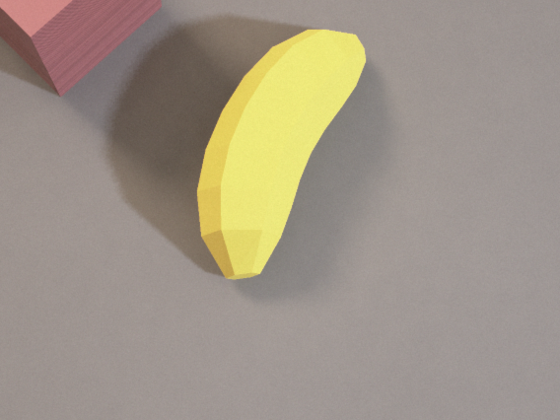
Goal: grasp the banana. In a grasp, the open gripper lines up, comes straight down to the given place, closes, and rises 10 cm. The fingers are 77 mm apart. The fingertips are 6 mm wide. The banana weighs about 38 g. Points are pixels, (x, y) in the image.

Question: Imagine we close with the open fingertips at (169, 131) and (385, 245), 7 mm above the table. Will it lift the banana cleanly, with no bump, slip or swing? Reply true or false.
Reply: true
